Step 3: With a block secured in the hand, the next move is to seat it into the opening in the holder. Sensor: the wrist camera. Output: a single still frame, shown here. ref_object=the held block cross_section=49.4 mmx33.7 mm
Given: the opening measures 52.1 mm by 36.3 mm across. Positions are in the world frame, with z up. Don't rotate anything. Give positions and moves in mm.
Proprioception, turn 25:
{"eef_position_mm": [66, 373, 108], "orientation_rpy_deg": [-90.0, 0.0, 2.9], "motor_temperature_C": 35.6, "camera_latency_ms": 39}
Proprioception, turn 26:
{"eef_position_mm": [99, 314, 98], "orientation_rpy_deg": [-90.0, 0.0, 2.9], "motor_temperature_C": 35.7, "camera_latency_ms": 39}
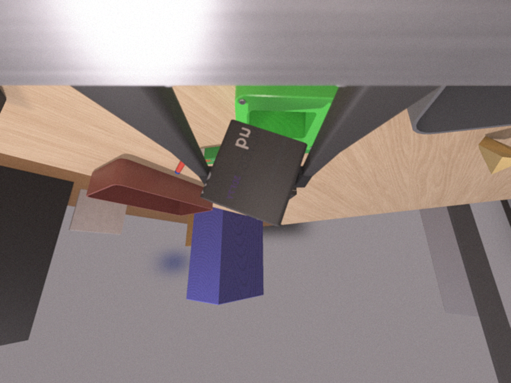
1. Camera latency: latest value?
39 ms

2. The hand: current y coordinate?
314 mm
